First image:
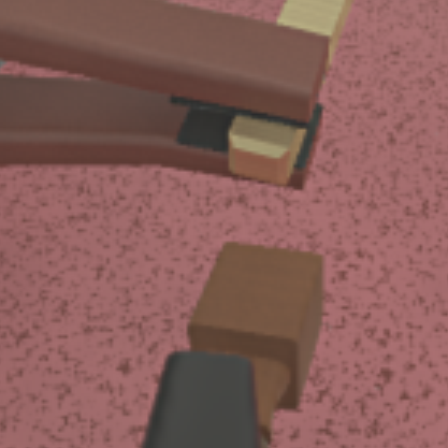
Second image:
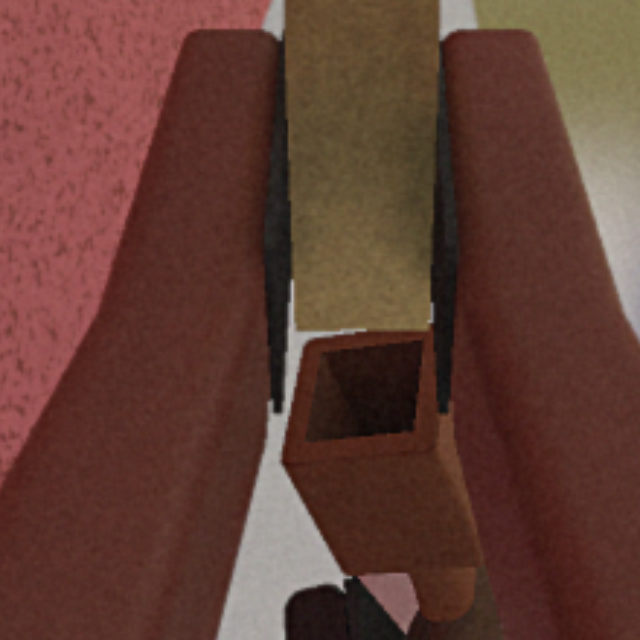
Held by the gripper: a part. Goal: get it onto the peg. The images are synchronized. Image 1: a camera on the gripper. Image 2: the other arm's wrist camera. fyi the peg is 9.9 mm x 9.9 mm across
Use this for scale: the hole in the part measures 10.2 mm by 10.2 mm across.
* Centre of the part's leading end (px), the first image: (274,283)
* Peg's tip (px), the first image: (255,166)
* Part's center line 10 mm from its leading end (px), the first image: (257,331)
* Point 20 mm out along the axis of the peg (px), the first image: (216,269)
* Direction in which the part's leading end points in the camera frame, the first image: [0.28, -0.77, 0.57]
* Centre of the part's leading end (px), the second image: (365,390)
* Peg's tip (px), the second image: (360,297)
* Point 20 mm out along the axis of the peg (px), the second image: (361,471)
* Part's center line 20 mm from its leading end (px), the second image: (428,520)
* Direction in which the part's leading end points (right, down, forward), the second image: [-0.31, -0.80, -0.52]
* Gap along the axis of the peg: 20.0 mm
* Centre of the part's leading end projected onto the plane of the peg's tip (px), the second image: (365,220)
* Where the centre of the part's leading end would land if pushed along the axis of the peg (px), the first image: (310,178)
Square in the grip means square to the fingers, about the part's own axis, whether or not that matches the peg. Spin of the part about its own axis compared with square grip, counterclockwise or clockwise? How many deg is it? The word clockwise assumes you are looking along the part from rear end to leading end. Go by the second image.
9 degrees counterclockwise
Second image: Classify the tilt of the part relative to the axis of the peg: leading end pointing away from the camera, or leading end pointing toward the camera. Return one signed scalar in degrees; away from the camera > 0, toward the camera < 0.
-2
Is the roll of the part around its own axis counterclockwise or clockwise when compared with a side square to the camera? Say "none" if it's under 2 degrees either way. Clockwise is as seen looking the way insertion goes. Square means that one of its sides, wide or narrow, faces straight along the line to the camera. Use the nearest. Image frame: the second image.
Counterclockwise
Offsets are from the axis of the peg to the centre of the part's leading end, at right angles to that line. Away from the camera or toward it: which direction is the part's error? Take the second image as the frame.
Away from the camera.
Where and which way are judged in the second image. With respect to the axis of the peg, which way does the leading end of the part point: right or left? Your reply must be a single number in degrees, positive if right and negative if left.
-18
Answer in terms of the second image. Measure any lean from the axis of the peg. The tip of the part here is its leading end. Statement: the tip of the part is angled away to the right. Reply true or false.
false
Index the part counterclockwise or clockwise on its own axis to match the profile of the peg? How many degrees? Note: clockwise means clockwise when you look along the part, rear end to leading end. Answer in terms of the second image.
9 degrees clockwise
